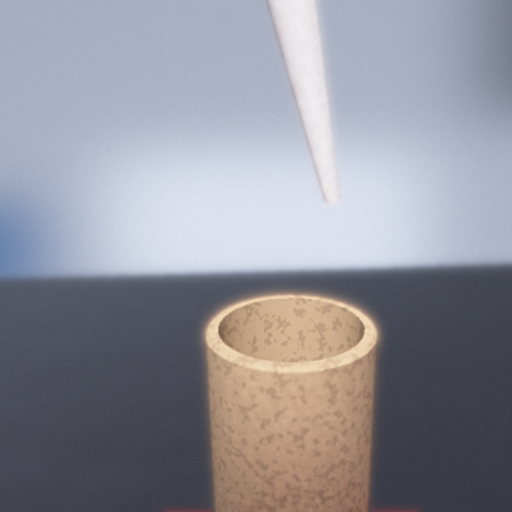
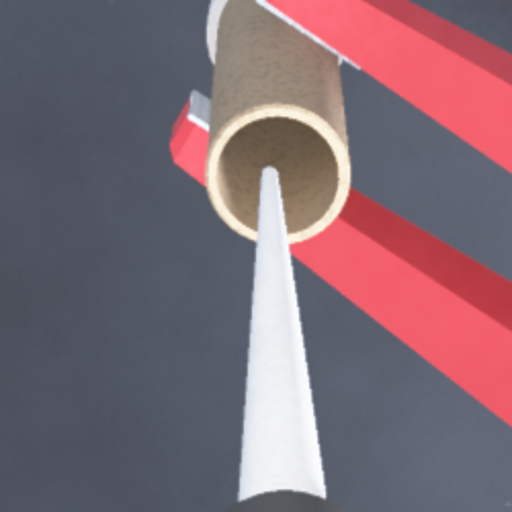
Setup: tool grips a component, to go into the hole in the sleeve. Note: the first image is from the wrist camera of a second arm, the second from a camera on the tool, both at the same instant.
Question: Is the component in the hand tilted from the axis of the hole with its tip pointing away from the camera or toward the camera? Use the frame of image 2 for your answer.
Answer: Toward

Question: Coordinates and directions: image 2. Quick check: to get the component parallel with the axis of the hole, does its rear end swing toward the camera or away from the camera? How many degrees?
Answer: 15° toward

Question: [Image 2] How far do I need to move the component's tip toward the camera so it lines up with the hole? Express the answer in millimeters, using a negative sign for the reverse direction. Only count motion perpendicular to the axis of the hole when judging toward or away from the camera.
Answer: -5.2

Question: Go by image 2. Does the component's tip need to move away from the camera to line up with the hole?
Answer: Yes

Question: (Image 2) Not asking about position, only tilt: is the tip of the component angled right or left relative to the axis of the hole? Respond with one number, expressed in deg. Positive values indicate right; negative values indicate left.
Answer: -1

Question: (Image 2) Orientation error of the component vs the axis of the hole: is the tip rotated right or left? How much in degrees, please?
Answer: 1° left

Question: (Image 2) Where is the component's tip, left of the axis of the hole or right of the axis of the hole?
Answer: Left

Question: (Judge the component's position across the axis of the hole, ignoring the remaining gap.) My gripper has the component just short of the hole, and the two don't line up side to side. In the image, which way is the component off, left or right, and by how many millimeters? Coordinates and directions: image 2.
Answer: Left, 0.9 mm
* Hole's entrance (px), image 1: (291, 328)
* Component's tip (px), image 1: (332, 199)
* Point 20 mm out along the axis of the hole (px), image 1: (291, 122)
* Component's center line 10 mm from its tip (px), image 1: (311, 99)
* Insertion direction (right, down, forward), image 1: [-0.01, 0.82, 0.57]
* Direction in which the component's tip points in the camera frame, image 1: [0.20, 0.70, 0.68]
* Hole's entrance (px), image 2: (277, 177)
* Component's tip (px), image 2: (269, 173)
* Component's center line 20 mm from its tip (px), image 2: (274, 296)
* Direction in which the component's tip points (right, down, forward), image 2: [-0.05, -0.81, 0.59]
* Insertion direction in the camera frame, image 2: [-0.04, -0.62, 0.78]
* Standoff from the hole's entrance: 11.9 mm
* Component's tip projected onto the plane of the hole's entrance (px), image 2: (269, 134)
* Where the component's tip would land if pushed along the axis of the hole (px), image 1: (329, 313)

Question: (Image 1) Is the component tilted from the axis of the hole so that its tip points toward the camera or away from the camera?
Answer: Away

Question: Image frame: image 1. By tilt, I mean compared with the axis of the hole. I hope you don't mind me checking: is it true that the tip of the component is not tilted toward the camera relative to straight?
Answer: Yes
